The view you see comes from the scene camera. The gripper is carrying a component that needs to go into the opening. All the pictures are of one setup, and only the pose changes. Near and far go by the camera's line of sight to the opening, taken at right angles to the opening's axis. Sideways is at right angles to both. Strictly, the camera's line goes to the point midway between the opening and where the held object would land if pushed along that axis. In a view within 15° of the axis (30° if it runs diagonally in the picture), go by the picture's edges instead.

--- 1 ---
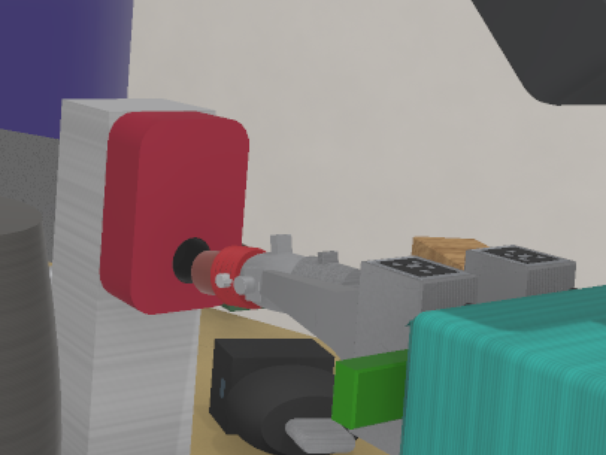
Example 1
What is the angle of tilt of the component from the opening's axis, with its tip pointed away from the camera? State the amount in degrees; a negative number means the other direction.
+5

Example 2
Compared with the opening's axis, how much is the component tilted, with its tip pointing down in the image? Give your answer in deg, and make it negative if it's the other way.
+11

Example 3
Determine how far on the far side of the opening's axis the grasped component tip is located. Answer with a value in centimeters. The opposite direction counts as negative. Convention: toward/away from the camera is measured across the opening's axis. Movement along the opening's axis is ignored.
+0.15
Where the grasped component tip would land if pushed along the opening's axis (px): (193, 265)

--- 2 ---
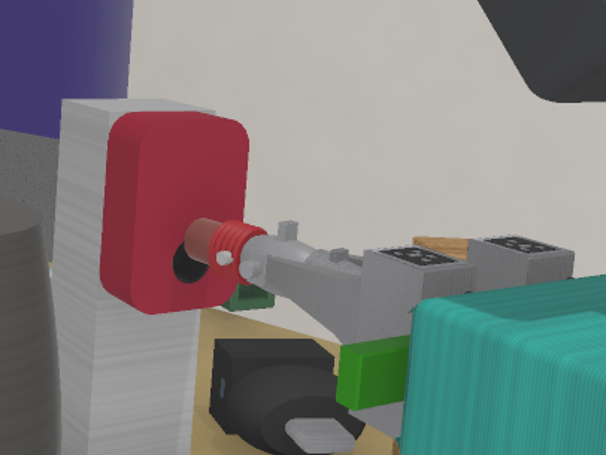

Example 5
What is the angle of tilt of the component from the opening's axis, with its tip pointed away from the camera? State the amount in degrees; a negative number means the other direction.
-8

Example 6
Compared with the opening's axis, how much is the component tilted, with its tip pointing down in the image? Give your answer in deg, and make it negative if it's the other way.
+4
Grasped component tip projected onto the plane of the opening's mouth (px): (196, 237)

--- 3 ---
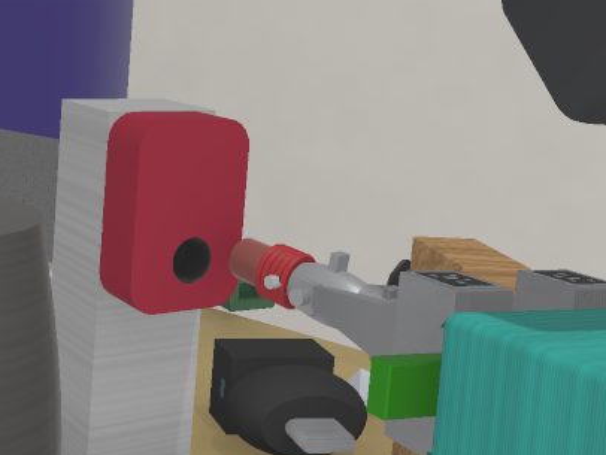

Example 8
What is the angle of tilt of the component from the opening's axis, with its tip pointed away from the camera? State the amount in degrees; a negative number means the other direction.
-11

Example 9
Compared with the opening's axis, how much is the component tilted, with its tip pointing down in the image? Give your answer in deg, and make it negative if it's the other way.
0

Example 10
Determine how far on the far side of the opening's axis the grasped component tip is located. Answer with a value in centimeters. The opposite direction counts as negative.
+1.42
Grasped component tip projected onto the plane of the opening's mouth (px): (231, 252)

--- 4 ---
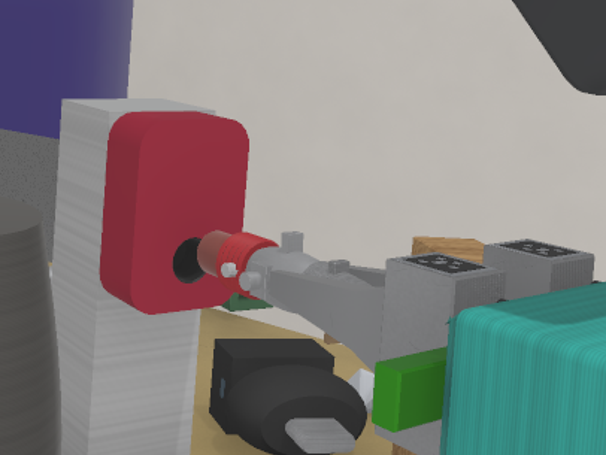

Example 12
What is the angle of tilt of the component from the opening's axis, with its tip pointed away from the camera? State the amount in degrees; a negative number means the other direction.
+2

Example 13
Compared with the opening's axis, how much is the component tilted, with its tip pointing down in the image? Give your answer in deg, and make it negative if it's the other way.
+2

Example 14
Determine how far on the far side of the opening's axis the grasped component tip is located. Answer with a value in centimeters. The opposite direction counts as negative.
-0.25
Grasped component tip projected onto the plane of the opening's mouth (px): (192, 242)
